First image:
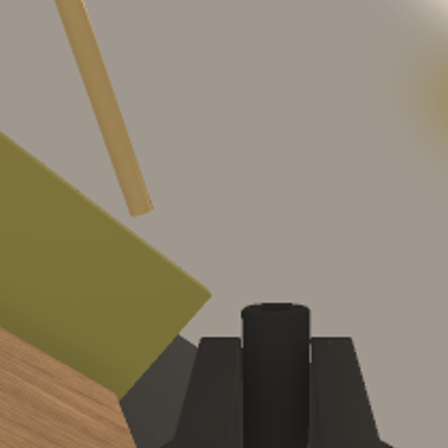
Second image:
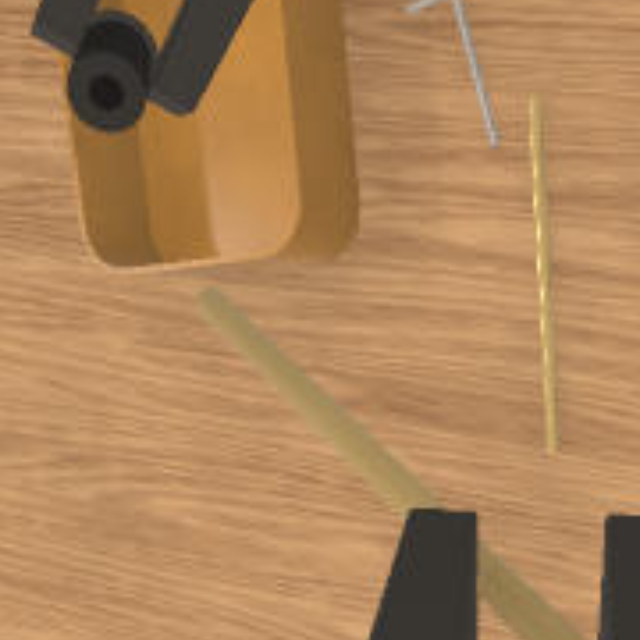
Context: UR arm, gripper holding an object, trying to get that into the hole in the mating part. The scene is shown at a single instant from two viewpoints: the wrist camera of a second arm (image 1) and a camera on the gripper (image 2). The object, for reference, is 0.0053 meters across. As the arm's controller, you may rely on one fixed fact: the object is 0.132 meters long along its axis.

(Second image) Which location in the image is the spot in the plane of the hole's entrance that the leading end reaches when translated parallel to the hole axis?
[209, 268]

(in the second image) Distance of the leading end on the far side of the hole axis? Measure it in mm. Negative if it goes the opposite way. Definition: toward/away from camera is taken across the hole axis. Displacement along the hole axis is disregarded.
29.2

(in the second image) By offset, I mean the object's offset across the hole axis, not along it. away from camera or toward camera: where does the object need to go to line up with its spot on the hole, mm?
toward camera, 29.2 mm

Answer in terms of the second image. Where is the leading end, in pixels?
[210, 301]

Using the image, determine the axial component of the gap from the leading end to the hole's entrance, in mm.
17.8

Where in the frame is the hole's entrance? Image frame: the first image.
[275, 308]

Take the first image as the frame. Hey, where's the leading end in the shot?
[142, 212]

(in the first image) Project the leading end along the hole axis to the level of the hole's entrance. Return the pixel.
[146, 292]

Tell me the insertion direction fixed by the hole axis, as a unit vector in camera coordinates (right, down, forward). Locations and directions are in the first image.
[0.01, 0.95, 0.30]

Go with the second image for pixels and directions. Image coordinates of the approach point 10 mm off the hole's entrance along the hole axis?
[103, 106]

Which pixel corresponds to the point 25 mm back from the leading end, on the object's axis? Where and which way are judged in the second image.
[257, 348]

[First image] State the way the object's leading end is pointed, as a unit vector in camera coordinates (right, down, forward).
[0.27, 0.86, 0.44]

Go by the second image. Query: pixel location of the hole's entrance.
[106, 93]

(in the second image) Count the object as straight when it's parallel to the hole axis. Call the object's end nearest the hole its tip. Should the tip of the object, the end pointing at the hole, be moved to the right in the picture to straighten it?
Yes

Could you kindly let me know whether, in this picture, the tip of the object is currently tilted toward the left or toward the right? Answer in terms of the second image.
The tip is tilted toward the left.

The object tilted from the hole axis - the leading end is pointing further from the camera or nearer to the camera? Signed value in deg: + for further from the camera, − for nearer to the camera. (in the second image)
4

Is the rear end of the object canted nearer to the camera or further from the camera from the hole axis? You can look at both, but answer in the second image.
Nearer

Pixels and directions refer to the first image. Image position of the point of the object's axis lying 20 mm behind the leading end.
[109, 119]
